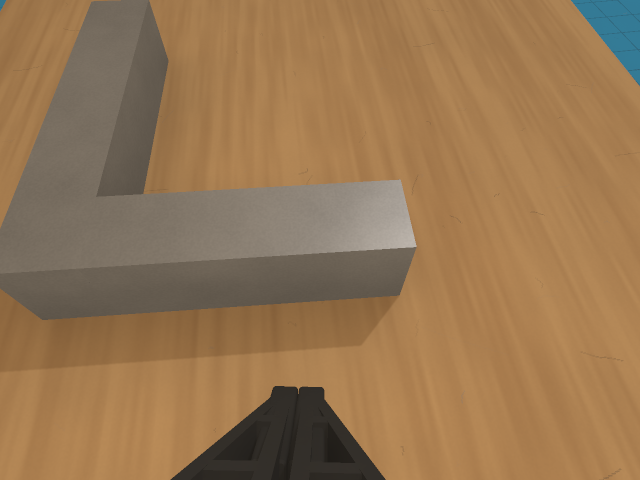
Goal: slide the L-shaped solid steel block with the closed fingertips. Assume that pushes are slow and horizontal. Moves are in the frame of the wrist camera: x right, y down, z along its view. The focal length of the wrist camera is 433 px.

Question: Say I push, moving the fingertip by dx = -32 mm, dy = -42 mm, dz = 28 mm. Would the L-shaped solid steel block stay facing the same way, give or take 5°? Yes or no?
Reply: Yes
